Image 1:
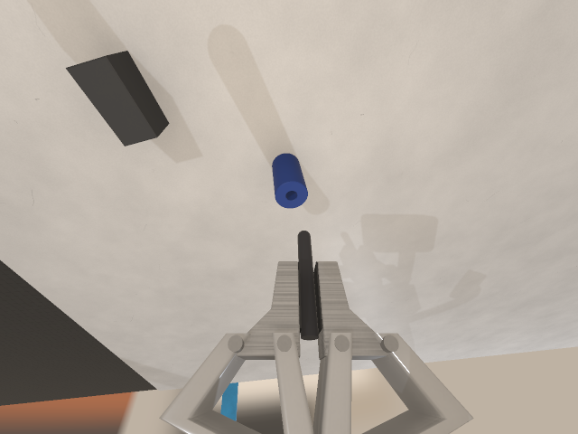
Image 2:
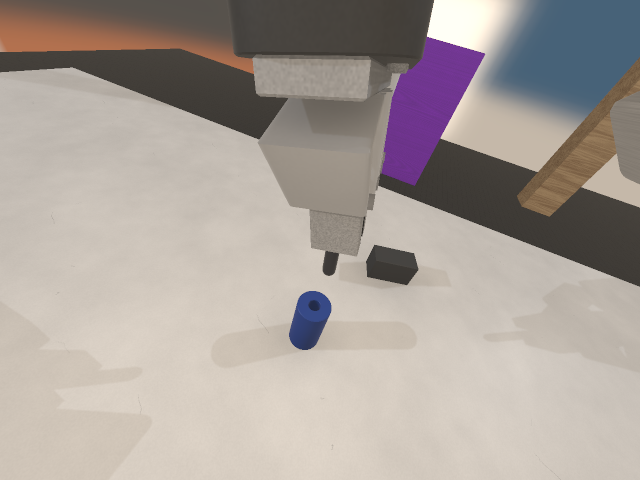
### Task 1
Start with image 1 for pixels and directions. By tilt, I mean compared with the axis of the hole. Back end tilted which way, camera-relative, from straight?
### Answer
Away from the camera.
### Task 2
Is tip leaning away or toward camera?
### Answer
toward
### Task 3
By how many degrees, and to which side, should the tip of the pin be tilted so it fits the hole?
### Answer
7° to the left
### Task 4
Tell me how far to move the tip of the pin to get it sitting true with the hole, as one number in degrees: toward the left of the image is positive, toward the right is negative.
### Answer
7°
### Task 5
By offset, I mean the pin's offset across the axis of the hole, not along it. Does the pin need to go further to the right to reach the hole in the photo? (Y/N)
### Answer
N
